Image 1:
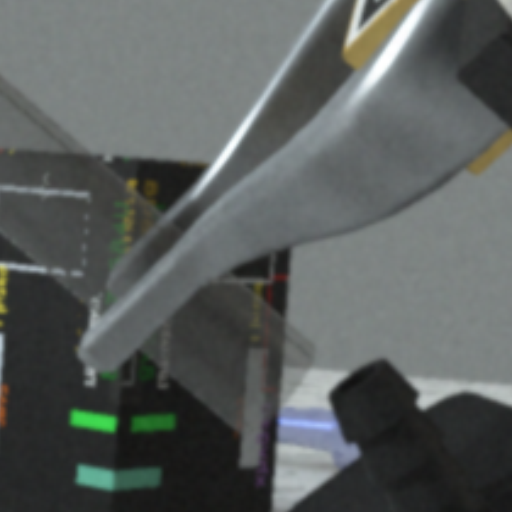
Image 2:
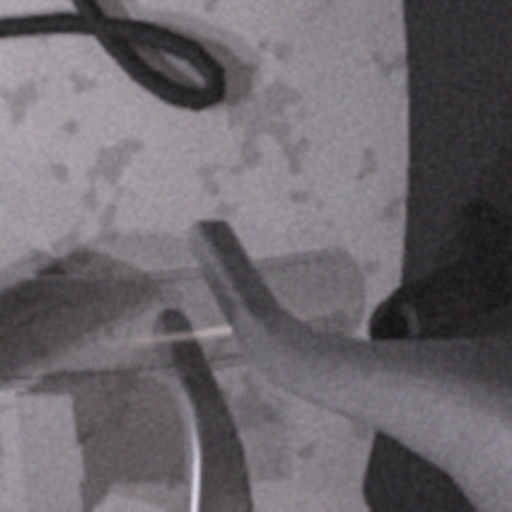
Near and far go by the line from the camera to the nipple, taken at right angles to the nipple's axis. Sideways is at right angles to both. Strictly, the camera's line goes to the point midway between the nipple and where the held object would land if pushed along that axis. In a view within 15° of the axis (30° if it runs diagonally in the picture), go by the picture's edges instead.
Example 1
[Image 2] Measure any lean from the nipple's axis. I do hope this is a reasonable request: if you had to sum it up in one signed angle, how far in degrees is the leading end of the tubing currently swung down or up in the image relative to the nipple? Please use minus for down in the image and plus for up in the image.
-6°
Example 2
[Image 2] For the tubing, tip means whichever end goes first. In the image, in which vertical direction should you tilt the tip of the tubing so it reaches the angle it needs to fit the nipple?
Up
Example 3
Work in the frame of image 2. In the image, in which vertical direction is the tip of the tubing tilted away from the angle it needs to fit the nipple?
Down
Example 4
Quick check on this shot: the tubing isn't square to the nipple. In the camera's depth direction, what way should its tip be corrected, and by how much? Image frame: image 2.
Away from the camera, 15°
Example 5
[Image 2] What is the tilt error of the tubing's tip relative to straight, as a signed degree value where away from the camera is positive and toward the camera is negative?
-15°
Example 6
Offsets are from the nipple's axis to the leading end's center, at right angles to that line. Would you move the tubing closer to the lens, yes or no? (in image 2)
Yes
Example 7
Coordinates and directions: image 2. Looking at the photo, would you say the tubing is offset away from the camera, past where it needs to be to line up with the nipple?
Yes
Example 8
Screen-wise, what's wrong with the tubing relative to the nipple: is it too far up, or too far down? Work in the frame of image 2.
It's too far up on the screen.
